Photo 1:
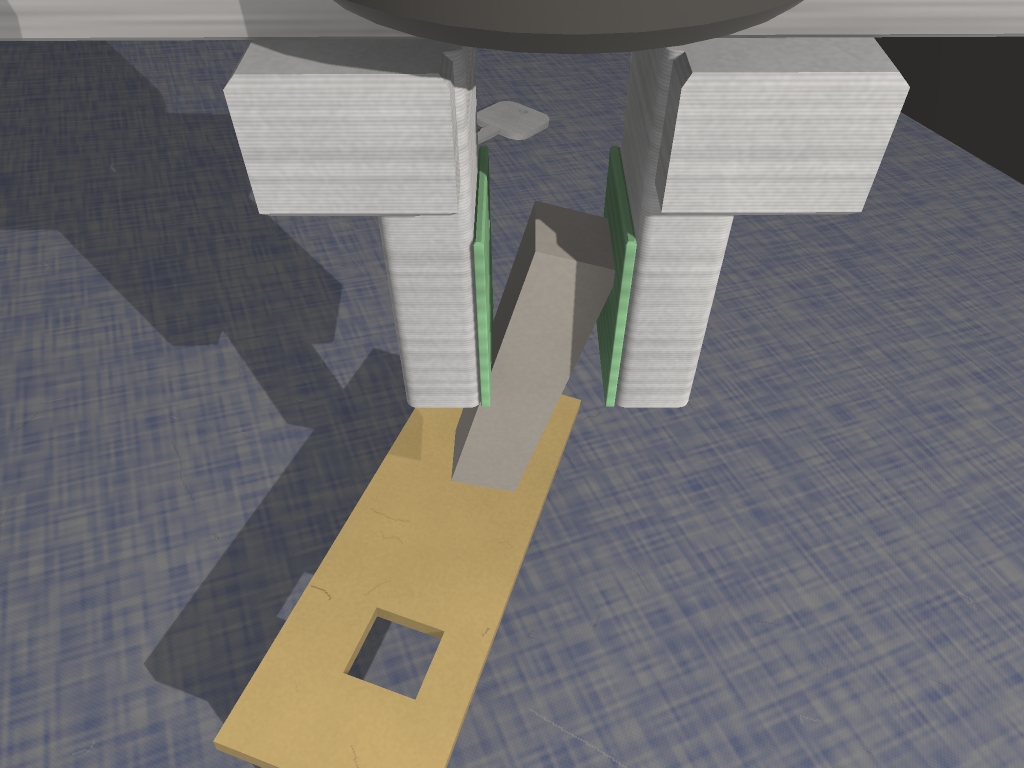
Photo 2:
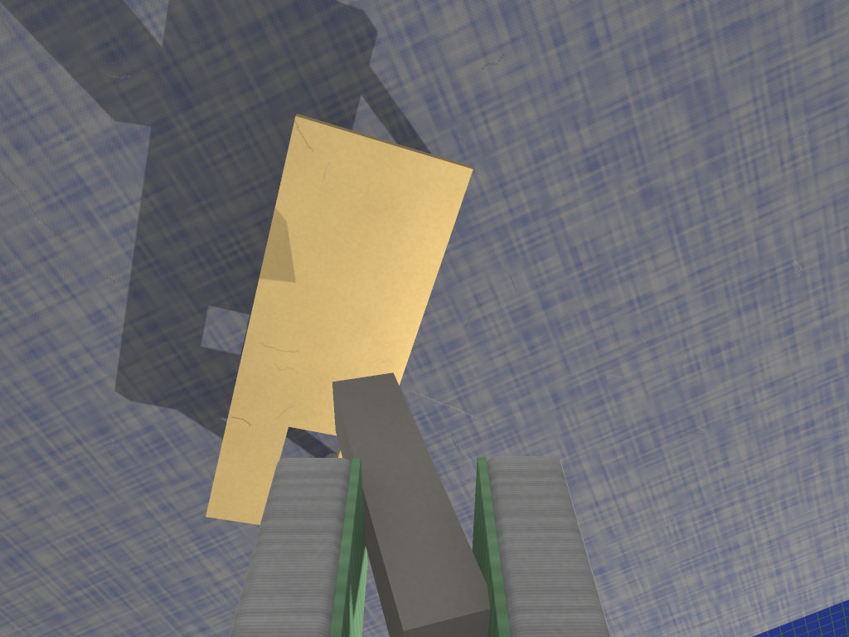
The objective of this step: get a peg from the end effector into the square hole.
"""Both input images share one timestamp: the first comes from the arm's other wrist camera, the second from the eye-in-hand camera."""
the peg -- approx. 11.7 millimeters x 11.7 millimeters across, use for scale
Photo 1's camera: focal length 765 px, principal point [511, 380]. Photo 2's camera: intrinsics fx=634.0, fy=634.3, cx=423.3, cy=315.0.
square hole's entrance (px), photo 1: [395, 651]
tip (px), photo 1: [484, 460]
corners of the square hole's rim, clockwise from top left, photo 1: [376, 607], [444, 631], [415, 699], [342, 672]
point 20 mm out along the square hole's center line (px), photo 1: [394, 589]
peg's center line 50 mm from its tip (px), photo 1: [571, 247]
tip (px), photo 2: [364, 402]
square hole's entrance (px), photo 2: [310, 454]
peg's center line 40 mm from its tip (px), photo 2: [422, 570]
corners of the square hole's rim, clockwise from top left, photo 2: [288, 426], [344, 437], [330, 481], [276, 471]
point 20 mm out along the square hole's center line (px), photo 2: [305, 514]
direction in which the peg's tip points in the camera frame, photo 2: [-0.28, -0.47, 0.84]
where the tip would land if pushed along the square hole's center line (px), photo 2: [361, 350]
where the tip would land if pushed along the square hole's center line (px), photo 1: [476, 528]
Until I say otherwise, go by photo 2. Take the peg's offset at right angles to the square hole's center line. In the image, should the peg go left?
Yes
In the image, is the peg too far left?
No
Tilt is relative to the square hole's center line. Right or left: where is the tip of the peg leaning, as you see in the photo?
left
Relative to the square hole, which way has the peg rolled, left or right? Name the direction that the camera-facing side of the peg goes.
left
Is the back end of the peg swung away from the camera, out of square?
Yes
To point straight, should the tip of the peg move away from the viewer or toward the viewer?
away
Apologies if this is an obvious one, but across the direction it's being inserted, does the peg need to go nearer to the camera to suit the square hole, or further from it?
further
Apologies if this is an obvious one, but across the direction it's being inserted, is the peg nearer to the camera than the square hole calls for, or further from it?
nearer
